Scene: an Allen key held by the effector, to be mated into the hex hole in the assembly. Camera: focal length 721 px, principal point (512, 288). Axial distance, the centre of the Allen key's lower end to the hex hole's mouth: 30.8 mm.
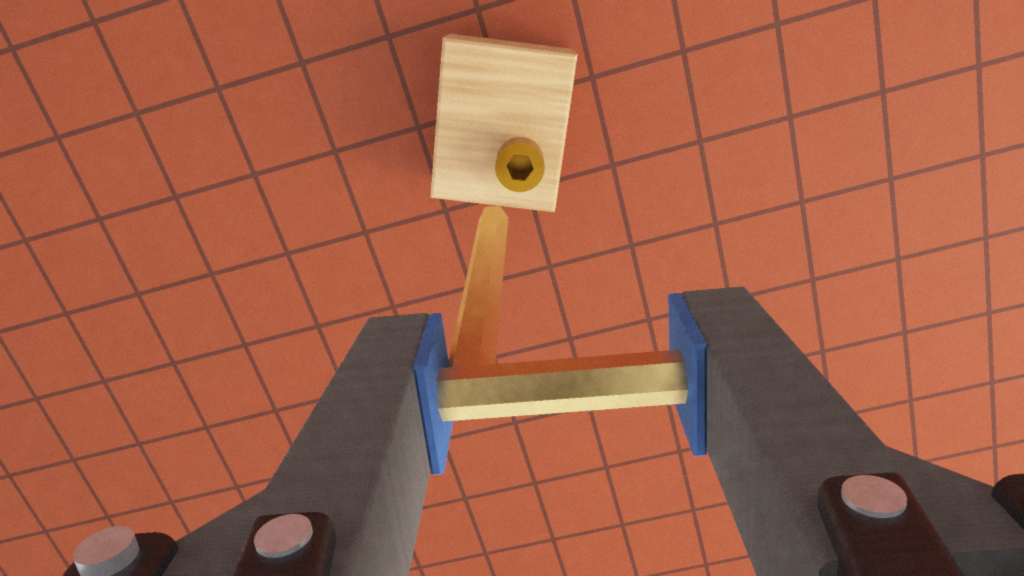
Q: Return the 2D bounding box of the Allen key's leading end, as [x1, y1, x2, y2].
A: [481, 207, 505, 229]
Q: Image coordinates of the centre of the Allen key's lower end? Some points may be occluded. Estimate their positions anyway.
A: (493, 218)
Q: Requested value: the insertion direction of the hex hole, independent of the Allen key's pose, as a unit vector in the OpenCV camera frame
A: [0.02, -0.38, 0.93]
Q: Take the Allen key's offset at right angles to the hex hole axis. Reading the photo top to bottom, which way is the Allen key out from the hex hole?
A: Toward the bottom
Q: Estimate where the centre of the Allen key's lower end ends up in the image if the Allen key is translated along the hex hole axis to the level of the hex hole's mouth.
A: (498, 187)
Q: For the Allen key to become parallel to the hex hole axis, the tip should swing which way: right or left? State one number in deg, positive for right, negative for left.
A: 0.0
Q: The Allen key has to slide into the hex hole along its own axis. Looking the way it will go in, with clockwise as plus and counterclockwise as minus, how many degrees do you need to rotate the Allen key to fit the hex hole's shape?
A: +12.4°
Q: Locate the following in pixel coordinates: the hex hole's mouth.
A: (519, 168)
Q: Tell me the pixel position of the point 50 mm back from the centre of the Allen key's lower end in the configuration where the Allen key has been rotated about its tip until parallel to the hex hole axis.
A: (481, 297)
